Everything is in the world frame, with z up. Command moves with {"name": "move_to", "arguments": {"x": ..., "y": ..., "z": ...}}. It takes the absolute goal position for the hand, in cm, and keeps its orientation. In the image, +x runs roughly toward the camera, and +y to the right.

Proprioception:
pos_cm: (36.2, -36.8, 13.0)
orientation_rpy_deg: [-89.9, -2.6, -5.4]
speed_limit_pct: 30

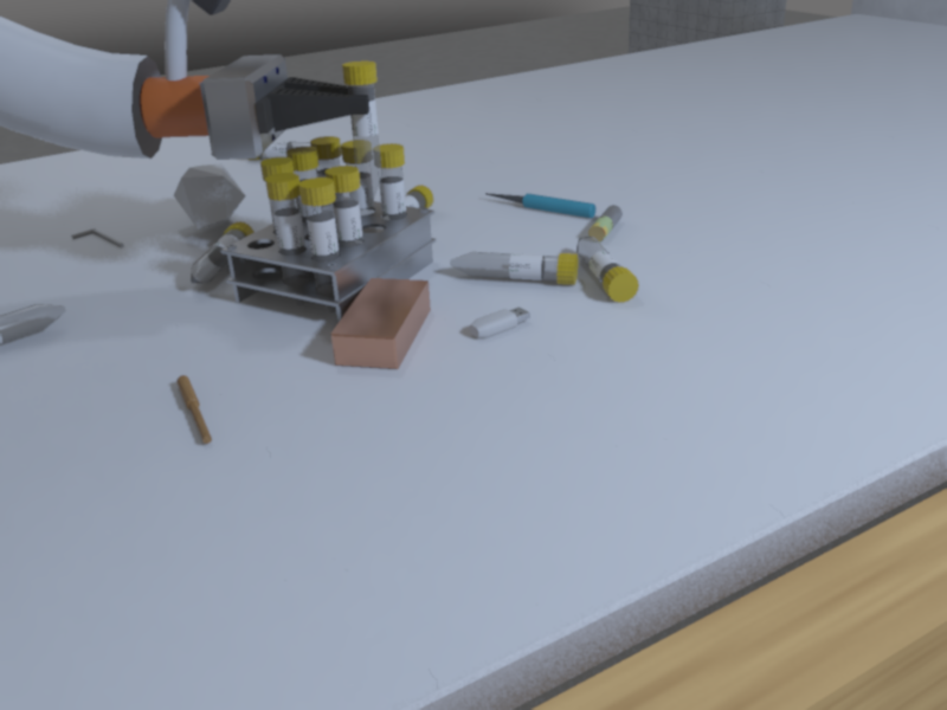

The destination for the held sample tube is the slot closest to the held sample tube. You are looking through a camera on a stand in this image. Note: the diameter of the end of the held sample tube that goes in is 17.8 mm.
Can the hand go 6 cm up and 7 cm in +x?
{"name": "move_to", "arguments": {"x": 43.2, "y": -36.8, "z": 19.0}}
